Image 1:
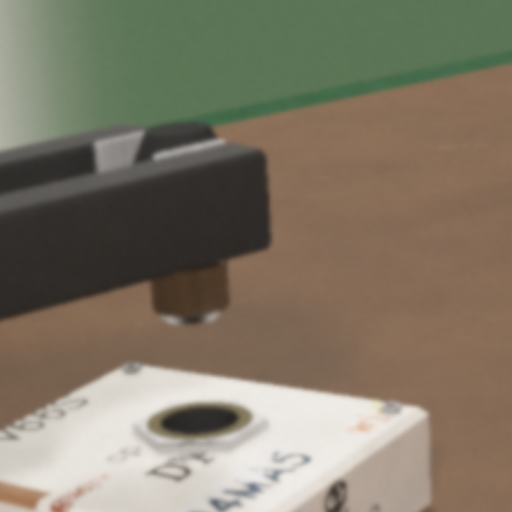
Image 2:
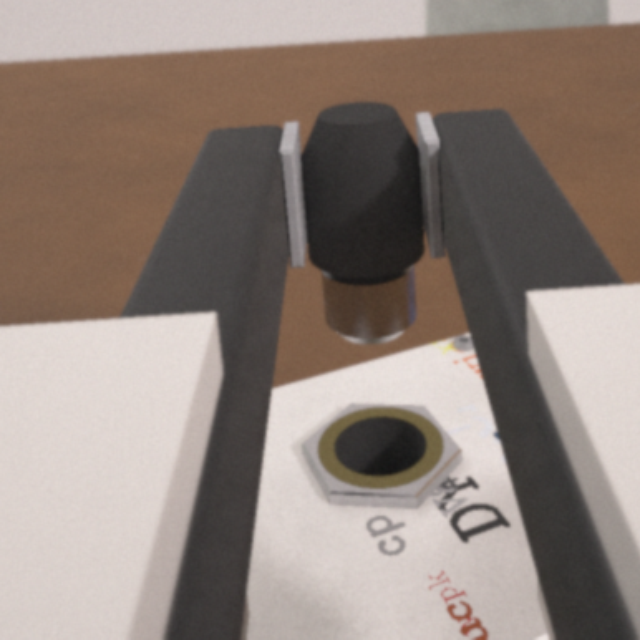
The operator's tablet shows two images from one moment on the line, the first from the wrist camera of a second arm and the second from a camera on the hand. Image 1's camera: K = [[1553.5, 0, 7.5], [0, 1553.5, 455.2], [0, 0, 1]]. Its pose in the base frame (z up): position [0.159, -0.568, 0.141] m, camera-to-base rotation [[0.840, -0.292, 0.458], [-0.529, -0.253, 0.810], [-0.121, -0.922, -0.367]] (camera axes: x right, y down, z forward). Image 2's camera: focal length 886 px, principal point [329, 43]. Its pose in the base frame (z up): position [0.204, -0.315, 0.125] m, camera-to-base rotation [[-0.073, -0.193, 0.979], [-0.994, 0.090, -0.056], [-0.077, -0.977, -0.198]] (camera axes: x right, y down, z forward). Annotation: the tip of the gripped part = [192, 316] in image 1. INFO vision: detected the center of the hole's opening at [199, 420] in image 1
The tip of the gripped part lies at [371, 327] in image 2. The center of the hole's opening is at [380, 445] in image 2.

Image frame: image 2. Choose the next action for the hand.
It's lined up and straight, so guide it straight in.
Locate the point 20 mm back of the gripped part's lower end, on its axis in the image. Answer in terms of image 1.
[184, 219]
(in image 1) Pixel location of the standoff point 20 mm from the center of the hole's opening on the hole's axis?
[192, 328]
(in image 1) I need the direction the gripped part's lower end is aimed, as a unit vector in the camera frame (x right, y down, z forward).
[0.12, 0.92, 0.37]
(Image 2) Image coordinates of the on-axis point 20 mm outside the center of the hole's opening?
[372, 341]
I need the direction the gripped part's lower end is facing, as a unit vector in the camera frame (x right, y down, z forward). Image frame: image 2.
[0.07, 0.98, 0.20]
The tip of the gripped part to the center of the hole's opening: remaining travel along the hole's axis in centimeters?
2.26 cm
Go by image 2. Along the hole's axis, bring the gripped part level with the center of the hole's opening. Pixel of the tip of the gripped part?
[380, 444]
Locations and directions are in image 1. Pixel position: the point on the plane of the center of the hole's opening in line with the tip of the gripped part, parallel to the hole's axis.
[200, 420]
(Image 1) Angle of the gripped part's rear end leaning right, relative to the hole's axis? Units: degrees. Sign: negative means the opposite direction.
0.1
